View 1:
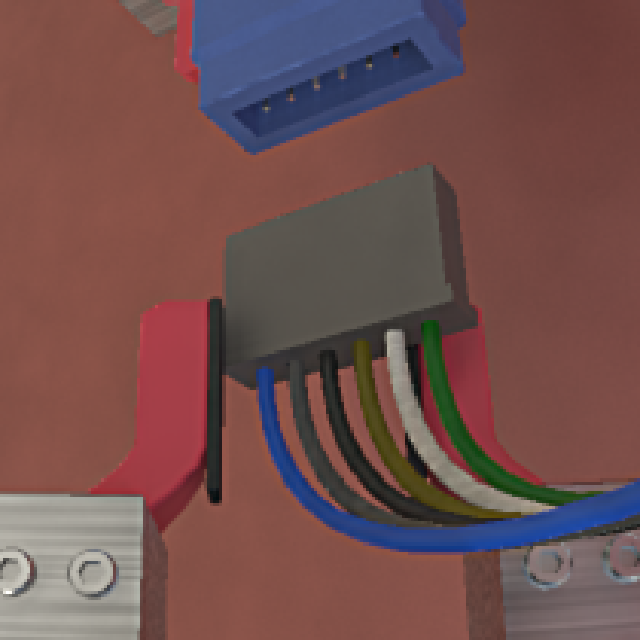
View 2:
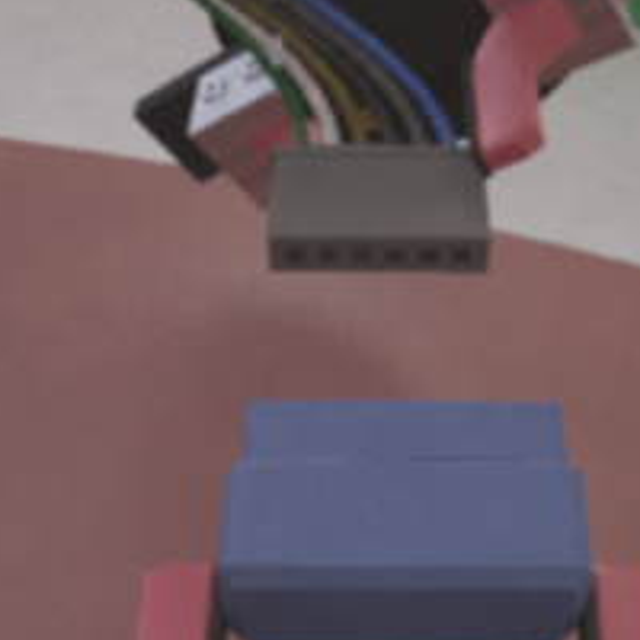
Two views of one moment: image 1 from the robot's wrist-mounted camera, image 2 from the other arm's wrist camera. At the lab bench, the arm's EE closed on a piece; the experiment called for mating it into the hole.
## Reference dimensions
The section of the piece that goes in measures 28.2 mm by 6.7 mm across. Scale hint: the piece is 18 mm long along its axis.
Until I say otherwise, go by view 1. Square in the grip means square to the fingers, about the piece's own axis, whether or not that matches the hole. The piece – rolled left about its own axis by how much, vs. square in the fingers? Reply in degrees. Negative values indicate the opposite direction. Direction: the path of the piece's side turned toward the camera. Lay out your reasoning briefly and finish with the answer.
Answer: Across its leading end, its midline runs from (240, 246) to (443, 175)
Square in the fingers, that would run from (219, 214) to (453, 210)
So it's rolled about 32° left
Answer: 32

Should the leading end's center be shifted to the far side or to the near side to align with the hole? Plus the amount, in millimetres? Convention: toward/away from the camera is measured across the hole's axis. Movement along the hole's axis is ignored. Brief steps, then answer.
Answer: View 1: leading end at (337, 212), hole at (330, 90)
View 2: leading end at (378, 255), hole at (402, 435)
Let g be the gap along the axis, d the offset away from view 1's camera, and s the offset to the right in view 1
s ≈ 0.1 mm
In view 1 it looks 14.6 mm out along the axis: 0.76 g + 0.65 d = 14.6
In view 2 it looks 23.0 mm out along the axis: 0.81 g - 0.53 d - 0.26 s = 23.0
Solving: g = 24.4 mm, d = -6.1 mm
Answer: 6.1 mm to the far side
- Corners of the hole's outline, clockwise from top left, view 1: (230, 112), (410, 38), (433, 68), (257, 138)
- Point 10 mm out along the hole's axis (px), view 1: (333, 147)
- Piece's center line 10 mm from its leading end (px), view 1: (341, 284)
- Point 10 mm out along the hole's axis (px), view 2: (401, 369)
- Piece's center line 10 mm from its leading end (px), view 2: (379, 203)
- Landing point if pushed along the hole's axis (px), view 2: (377, 407)
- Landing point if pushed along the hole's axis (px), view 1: (329, 61)
